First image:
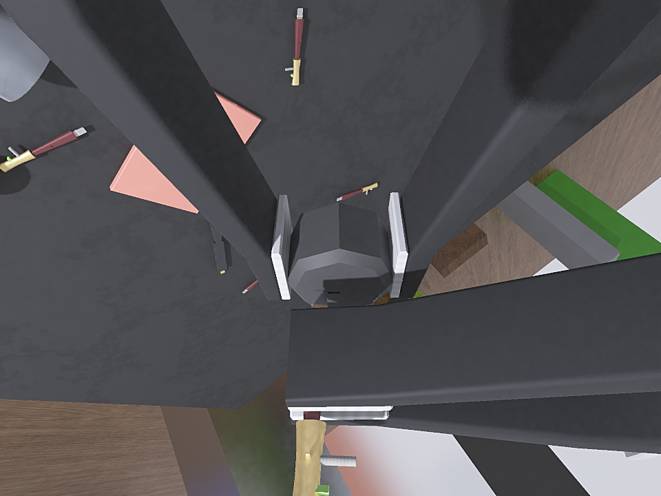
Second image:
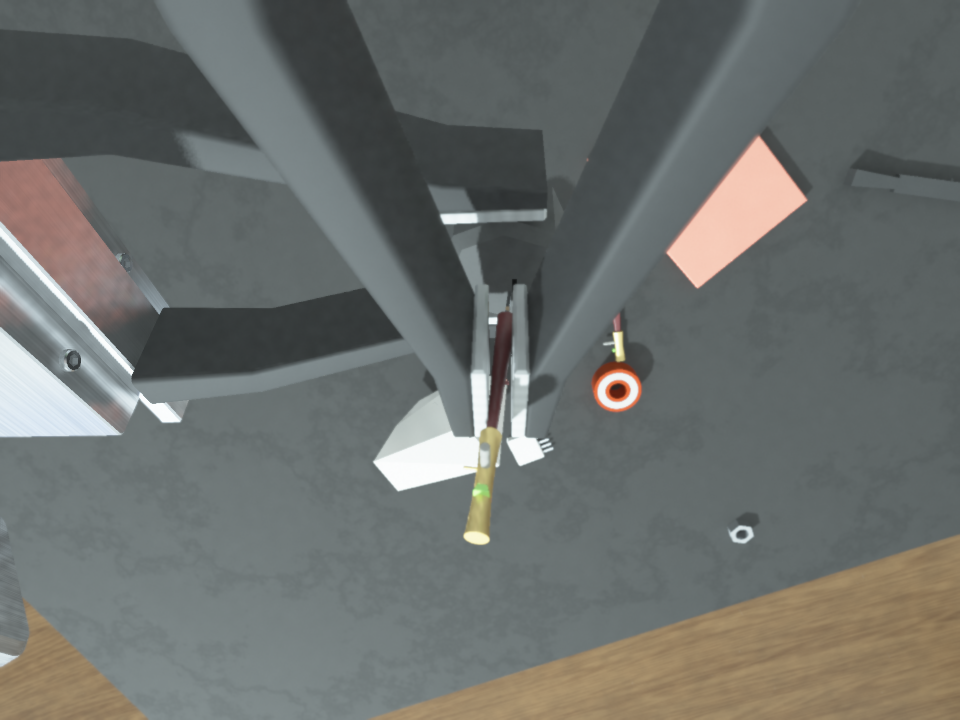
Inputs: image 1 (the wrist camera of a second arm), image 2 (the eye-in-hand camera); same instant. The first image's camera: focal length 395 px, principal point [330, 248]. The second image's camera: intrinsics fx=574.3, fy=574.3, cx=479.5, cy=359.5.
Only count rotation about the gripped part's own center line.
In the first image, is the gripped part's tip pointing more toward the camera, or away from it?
Away
